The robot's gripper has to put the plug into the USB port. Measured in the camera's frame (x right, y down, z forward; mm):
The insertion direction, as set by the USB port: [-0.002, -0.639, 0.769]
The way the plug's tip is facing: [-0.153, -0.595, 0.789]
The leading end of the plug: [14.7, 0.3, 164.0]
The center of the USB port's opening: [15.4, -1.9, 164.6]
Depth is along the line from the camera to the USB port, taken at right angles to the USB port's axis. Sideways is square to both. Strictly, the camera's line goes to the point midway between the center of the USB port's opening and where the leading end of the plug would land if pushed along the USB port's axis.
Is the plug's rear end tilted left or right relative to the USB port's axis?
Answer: Right
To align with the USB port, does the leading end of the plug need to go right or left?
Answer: Right
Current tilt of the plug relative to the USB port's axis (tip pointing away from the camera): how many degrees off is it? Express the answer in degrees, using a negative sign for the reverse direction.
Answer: 1
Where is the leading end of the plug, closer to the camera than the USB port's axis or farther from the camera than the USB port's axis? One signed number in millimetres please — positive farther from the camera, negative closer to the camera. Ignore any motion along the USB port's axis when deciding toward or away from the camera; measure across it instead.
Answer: 1.2
